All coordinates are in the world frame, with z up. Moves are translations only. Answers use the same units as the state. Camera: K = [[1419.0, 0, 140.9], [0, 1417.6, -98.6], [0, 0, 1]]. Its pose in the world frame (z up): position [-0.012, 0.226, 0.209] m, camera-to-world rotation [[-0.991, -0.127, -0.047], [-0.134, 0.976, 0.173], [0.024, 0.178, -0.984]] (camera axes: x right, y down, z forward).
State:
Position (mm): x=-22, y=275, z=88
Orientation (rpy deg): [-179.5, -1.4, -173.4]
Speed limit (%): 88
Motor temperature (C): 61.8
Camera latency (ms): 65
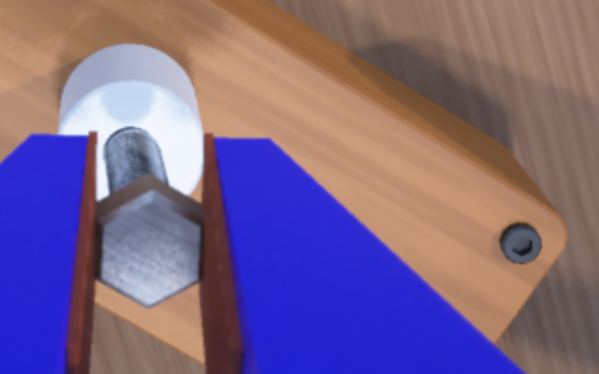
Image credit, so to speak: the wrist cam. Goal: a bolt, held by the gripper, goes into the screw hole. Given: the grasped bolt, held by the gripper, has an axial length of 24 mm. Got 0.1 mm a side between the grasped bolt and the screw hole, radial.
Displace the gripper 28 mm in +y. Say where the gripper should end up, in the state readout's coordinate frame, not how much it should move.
x=-22, y=303, z=88

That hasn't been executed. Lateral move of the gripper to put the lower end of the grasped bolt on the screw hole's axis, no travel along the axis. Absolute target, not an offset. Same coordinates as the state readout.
x=-22, y=278, z=88
